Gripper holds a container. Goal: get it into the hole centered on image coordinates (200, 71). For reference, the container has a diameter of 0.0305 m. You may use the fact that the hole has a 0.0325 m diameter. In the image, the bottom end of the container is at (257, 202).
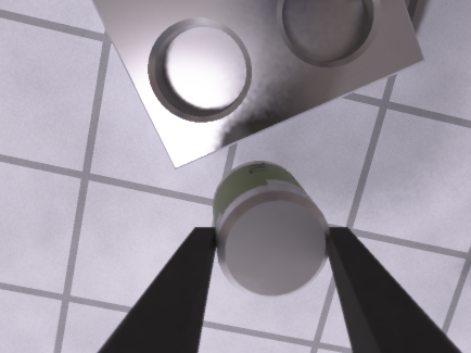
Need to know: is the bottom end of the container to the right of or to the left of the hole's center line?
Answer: Right

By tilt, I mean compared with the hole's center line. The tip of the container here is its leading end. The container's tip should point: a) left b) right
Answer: b

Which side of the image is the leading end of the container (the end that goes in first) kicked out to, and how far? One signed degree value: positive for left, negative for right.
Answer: 7°

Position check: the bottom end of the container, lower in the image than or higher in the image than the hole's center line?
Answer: Lower

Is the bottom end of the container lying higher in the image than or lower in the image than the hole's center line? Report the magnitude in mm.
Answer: 43.8 mm lower

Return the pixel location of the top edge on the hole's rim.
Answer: (198, 23)

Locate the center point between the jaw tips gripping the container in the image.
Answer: (271, 236)

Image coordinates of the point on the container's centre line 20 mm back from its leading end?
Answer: (266, 225)

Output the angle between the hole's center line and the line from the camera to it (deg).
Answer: 7

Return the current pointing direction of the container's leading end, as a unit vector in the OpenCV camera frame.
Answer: [-0.16, -0.19, 0.97]

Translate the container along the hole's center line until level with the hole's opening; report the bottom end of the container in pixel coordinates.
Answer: (256, 190)
